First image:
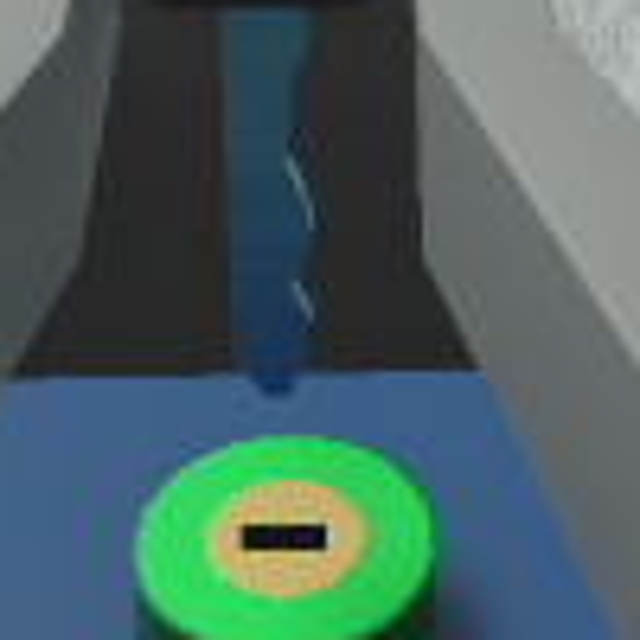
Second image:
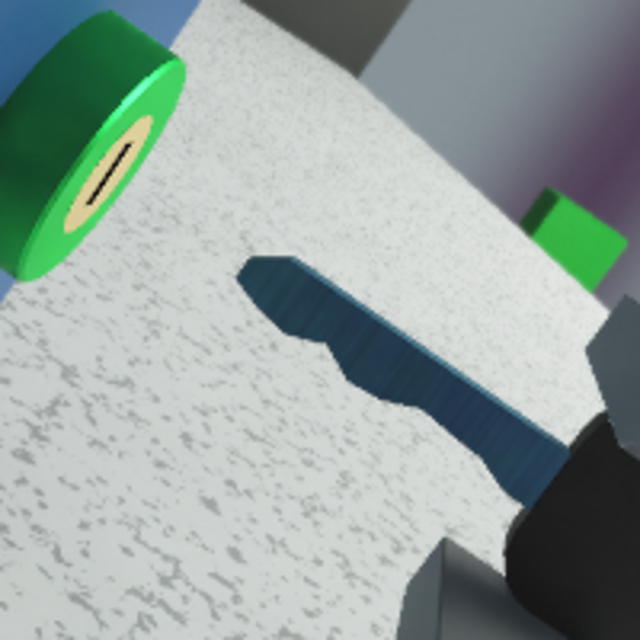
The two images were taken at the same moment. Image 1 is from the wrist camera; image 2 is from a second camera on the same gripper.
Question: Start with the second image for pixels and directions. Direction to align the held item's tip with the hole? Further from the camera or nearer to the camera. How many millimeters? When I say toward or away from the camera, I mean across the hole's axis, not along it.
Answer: 0.0 mm
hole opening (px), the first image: [283, 537]
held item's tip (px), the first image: [278, 385]
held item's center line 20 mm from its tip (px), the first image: [270, 157]
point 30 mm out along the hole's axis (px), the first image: [272, 204]
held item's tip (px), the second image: [242, 267]
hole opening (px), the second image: [108, 173]
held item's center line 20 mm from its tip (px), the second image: [428, 395]
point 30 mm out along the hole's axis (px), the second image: [391, 369]
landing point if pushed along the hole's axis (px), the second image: [108, 173]
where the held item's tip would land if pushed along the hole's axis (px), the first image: [283, 537]
